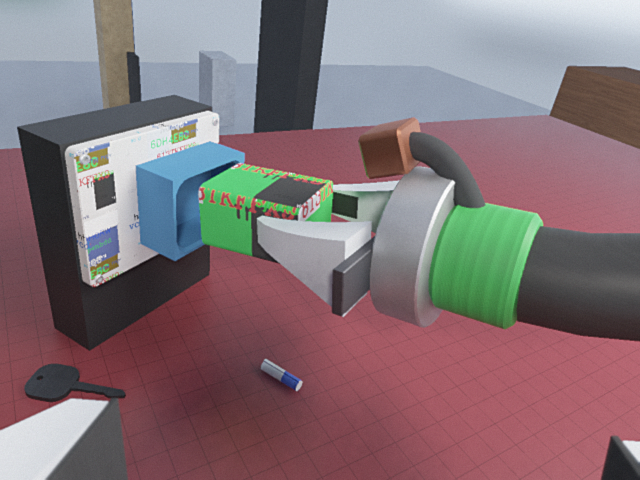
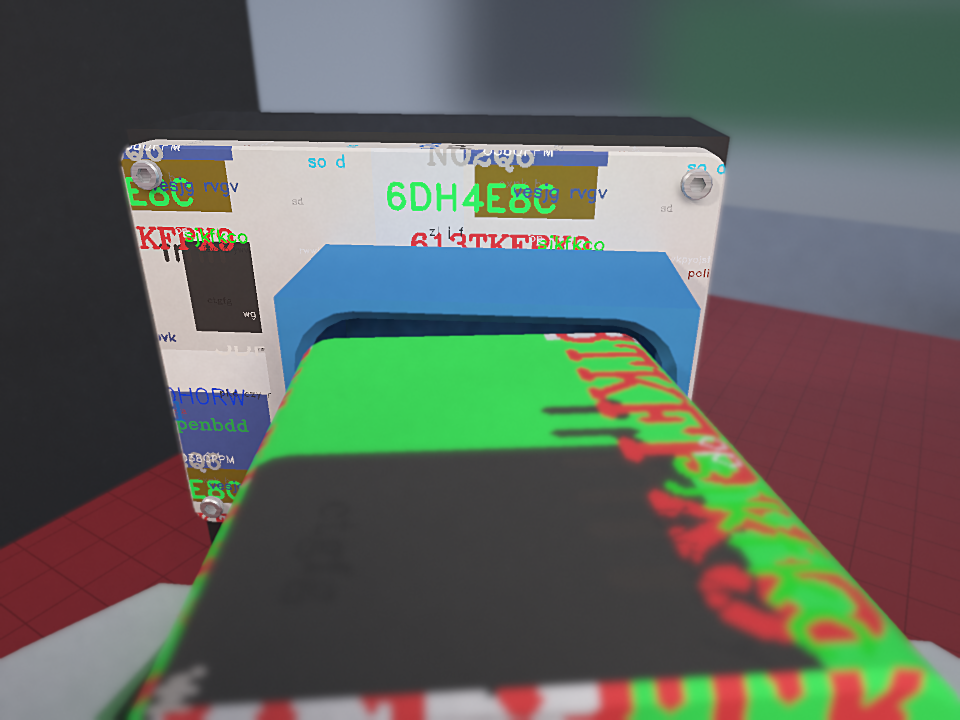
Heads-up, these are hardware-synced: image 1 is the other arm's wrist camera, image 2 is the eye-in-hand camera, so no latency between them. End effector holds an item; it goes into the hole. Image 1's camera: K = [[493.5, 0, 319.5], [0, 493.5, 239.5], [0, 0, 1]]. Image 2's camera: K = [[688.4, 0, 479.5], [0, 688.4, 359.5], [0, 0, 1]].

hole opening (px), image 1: (211, 205)
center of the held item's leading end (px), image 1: (222, 202)
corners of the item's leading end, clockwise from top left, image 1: (197, 186), (241, 162), (242, 214), (202, 245)
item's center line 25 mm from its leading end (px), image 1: (255, 209)
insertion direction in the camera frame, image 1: [-0.85, -0.35, 0.39]
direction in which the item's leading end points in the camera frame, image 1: [-0.92, -0.22, 0.32]
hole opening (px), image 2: (482, 454)
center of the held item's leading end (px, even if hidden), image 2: (475, 457)
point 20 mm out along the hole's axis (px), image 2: (473, 527)
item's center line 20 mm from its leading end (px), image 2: (486, 529)
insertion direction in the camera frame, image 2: [0.07, -0.42, 0.90]
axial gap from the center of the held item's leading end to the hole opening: 10 mm
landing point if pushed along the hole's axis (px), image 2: (479, 425)
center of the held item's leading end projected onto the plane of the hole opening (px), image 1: (210, 197)

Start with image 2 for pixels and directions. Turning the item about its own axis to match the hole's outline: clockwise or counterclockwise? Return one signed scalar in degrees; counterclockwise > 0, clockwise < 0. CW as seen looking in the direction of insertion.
0

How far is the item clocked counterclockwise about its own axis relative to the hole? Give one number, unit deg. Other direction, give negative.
0

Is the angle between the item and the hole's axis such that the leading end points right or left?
left

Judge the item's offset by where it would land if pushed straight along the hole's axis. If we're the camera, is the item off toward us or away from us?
toward us

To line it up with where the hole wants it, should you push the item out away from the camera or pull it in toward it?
Push out

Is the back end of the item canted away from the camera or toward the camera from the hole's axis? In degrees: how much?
toward, 6°

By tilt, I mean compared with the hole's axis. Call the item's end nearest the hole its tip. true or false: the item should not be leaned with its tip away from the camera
true

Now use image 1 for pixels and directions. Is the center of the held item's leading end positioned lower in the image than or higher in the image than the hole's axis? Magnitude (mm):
higher, 5 mm
